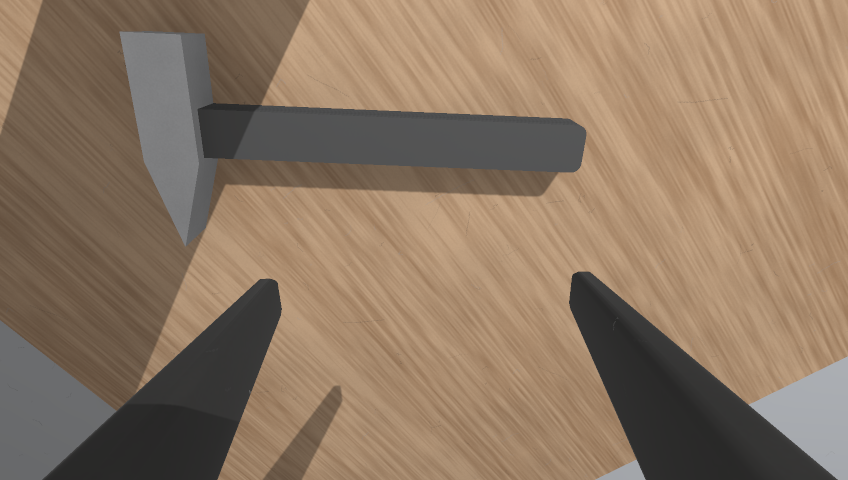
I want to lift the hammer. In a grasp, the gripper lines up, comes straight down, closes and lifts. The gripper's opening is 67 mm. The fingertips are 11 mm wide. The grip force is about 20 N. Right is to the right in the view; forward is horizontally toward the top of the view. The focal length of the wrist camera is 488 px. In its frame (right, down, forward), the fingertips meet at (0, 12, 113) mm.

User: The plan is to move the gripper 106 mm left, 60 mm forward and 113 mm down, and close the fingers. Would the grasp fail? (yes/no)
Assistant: yes

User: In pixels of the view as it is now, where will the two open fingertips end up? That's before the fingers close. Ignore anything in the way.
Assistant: (65, 18) and (236, 14)

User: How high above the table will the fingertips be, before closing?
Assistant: 12 mm
